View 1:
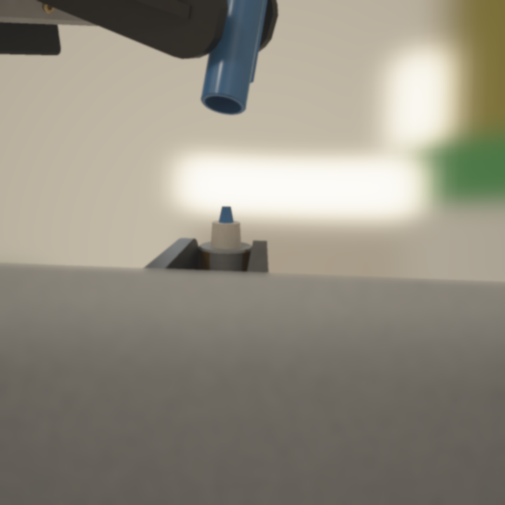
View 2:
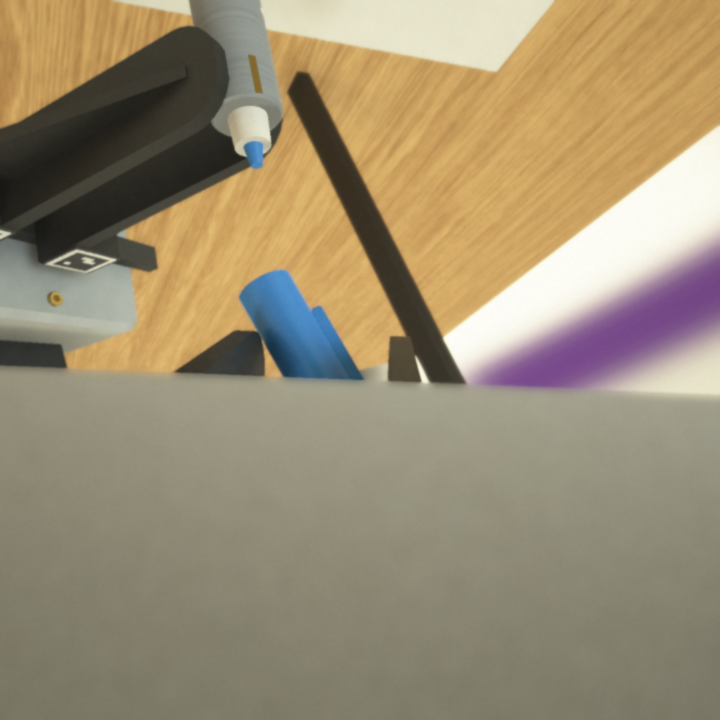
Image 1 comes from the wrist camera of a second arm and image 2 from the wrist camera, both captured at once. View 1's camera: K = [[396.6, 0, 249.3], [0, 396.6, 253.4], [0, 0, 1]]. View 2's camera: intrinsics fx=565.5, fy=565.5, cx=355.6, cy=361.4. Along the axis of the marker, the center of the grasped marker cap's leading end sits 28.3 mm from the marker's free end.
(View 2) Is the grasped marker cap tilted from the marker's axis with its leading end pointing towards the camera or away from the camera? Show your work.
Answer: If it were straight, the grasped marker cap would be seen about 72° from end-on
It's seen about 70° from end-on
Its tail end leans 72 - 70 = 2° towards the camera, so its leading end points away from the camera
Answer: Away

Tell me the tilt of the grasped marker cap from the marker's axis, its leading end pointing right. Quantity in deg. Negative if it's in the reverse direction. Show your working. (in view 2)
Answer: Leading end at [263, 285]
20 mm back along its center line: [306, 360]
If it were straight, that would be at [280, 371]
The difference has a component of 28.2 px right
At about 4.56 px/mm, that's 28.2 / 4.56 = 6.2 mm
Its tail end leans asin(6.2 / 20) = 18° that way, so its leading end points left
Answer: -18

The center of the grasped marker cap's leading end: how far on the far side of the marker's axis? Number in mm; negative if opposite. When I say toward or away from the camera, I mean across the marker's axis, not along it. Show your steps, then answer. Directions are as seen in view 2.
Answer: View 2: leading end at [263, 285], marker at [256, 165]
View 1: leading end at [223, 105], marker at [226, 206]
Let g be the gap along the axis, d the offset away from view 2's camera, and s the offset to the right in view 2
s ≈ -3.6 mm
In view 2 it looks 25.3 mm out along the axis: 0.87 g + 0.49 d + 0.01 s = 25.3
In view 1 it looks -1.3 mm across the axis (right is positive): 0.79 d + 0.61 s = -1.3
Solving: g = 28.5 mm, d = 1.1 mm
Answer: +1.1
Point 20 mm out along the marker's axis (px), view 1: [227, 137]
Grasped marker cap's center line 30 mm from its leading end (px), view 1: [241, 3]
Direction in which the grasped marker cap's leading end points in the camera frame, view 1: [-0.16, 0.98, -0.07]
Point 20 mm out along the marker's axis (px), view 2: [272, 246]
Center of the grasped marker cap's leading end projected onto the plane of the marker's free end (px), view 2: [241, 170]
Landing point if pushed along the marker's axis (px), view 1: [222, 207]
